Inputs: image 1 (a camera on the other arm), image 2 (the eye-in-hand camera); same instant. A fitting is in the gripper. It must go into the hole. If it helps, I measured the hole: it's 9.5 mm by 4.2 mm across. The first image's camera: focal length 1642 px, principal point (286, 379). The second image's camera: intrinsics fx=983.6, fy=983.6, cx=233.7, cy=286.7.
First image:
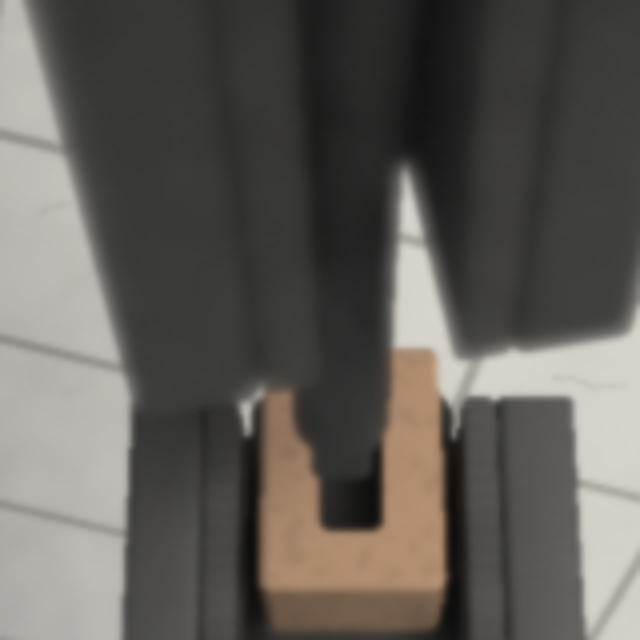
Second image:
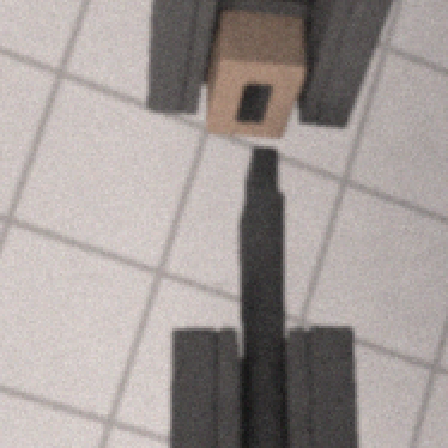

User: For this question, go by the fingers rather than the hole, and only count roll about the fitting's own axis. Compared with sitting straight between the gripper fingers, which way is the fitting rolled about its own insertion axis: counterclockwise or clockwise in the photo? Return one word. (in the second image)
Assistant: clockwise
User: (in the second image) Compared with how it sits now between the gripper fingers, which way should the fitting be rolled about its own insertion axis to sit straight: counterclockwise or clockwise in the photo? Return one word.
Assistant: counterclockwise
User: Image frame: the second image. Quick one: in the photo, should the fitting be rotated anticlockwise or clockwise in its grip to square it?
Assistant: It should be rotated anticlockwise in its grip.
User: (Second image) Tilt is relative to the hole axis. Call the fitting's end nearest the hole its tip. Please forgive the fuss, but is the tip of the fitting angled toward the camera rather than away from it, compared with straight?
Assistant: No
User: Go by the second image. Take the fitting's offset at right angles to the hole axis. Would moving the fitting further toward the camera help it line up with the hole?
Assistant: No
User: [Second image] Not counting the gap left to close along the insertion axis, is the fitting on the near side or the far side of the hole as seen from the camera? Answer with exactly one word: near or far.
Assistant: near
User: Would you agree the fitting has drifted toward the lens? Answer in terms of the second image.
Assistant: Yes
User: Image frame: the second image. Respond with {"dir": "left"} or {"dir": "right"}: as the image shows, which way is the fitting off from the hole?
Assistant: {"dir": "right"}
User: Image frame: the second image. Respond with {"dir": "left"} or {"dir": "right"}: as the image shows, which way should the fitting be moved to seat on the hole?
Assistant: {"dir": "left"}
